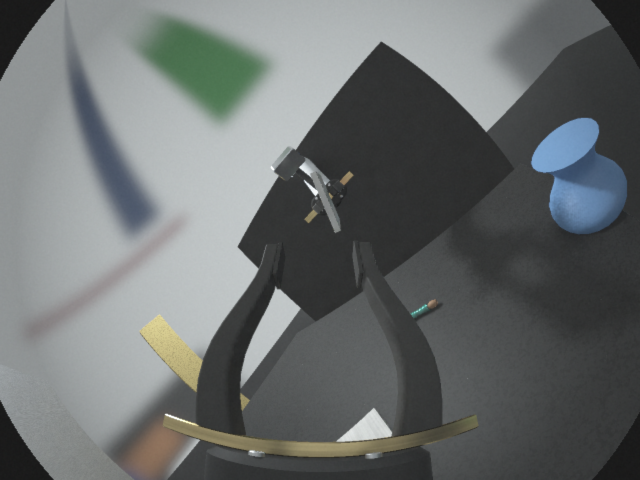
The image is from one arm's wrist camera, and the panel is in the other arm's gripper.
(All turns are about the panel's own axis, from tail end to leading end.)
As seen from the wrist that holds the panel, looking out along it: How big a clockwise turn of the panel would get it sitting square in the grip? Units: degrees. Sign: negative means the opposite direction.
+24.0

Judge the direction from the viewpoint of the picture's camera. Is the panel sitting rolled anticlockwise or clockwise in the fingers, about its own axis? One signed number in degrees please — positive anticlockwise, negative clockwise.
-24.0

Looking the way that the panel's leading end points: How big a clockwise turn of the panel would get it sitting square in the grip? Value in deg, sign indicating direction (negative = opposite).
+24.0
